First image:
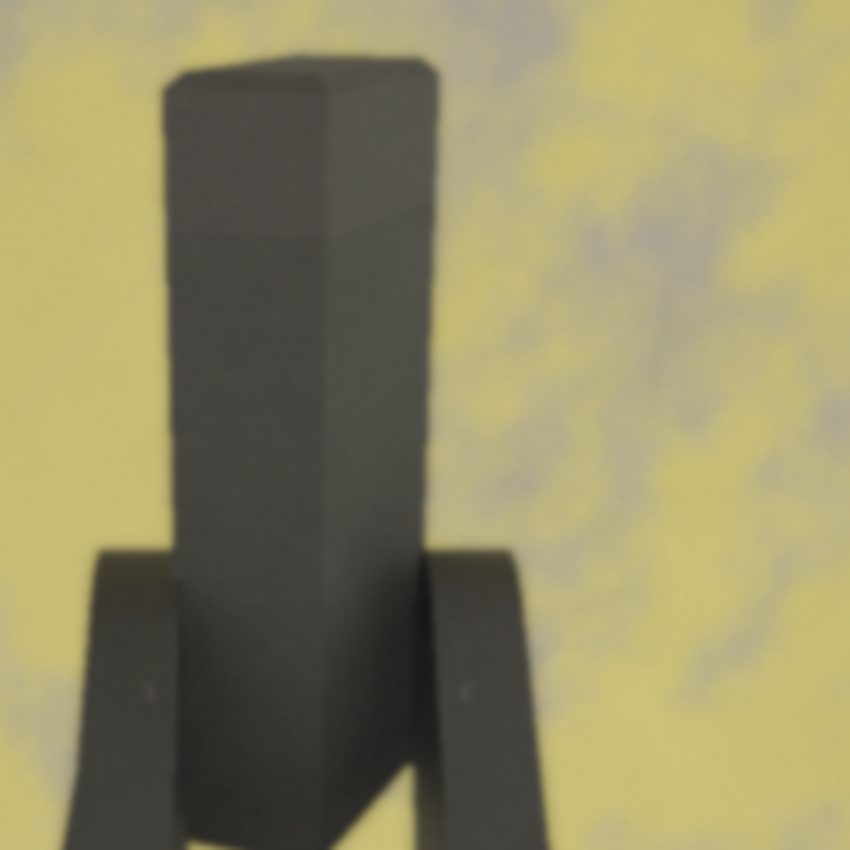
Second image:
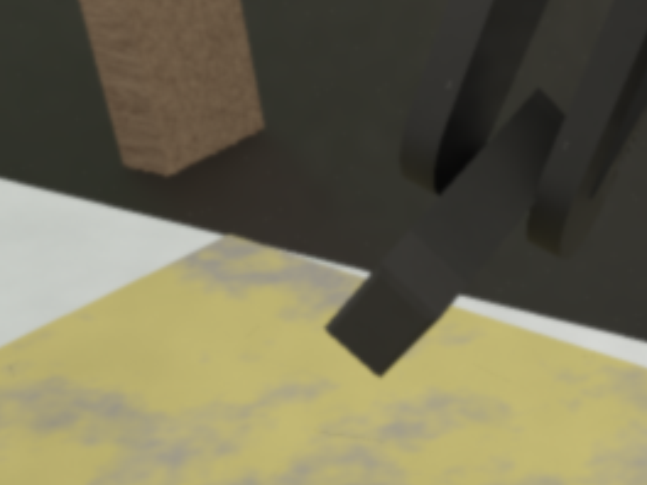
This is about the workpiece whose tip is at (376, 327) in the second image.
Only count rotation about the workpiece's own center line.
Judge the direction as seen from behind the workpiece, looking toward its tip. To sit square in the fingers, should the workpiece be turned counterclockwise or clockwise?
Clockwise
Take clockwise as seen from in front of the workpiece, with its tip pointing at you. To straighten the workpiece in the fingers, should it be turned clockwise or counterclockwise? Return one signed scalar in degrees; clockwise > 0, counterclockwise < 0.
-24
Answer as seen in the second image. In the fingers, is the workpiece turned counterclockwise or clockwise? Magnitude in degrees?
24 deg clockwise
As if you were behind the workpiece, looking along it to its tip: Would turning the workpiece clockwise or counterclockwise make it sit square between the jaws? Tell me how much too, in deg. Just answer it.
24 deg clockwise
